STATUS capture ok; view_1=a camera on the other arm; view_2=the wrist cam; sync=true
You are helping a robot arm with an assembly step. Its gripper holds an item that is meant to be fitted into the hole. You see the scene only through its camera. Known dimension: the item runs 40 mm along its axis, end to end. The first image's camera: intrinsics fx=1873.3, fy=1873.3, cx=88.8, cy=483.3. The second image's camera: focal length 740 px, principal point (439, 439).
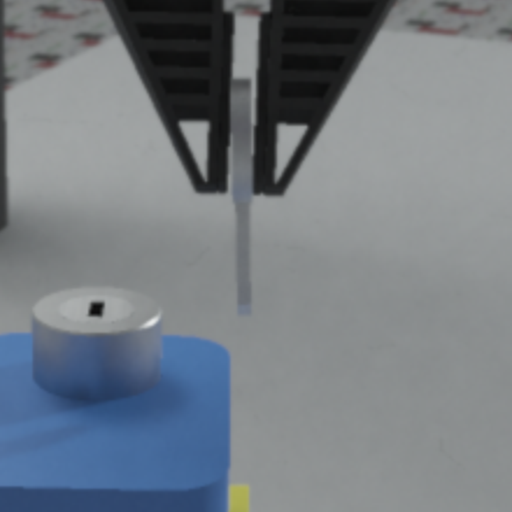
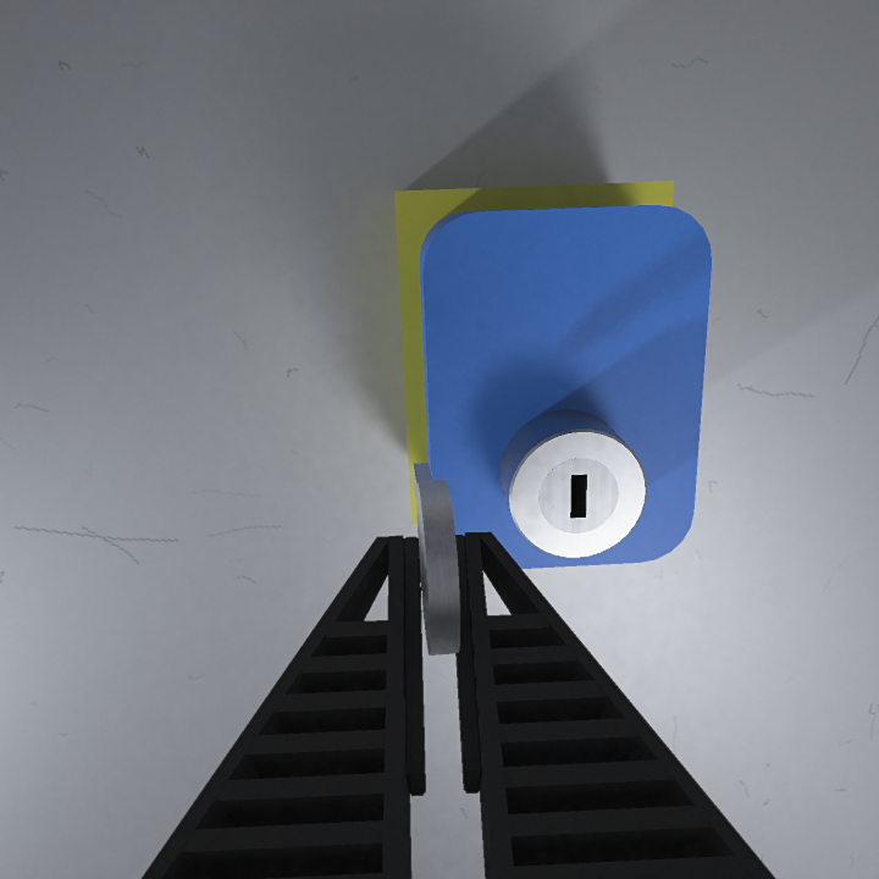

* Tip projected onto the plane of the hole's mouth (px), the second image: (420, 474)
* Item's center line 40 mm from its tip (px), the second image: (444, 606)
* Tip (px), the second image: (420, 478)
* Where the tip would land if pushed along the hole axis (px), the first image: (243, 322)

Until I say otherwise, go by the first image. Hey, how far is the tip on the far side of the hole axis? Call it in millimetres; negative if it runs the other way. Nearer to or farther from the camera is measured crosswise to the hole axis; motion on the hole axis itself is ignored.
-6

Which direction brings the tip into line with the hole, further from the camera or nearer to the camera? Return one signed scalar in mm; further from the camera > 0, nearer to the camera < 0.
+6
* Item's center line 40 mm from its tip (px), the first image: (240, 82)
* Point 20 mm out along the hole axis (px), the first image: (95, 199)

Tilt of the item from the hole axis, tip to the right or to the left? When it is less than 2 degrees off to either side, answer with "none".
Right

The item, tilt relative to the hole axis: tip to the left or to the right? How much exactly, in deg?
Right, 2 degrees
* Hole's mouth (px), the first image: (96, 309)

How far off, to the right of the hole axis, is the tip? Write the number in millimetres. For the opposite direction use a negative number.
+26

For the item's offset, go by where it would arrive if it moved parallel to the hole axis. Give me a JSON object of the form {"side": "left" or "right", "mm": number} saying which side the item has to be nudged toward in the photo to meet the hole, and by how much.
{"side": "left", "mm": 26}
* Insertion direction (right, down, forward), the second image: [-0.04, -0.30, 0.95]

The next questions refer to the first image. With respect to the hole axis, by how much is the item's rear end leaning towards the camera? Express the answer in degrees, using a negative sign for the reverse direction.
0

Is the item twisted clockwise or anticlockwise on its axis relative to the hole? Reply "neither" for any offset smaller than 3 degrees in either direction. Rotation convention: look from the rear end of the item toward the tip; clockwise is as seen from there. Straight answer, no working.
neither

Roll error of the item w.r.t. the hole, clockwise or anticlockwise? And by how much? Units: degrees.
0 degrees
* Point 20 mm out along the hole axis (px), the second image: (611, 549)
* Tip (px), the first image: (244, 313)
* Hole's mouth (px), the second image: (578, 496)
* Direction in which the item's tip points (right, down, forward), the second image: [-0.09, -0.29, 0.95]
